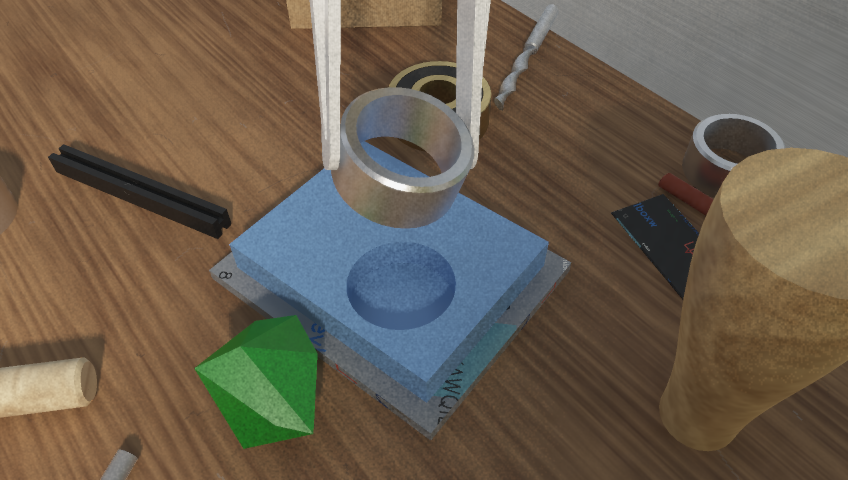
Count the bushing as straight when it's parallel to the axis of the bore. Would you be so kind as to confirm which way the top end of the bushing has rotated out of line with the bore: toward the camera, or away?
Toward
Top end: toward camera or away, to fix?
away
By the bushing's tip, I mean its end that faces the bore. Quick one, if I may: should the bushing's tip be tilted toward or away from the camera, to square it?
Toward
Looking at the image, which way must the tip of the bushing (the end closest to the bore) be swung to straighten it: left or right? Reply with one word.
right
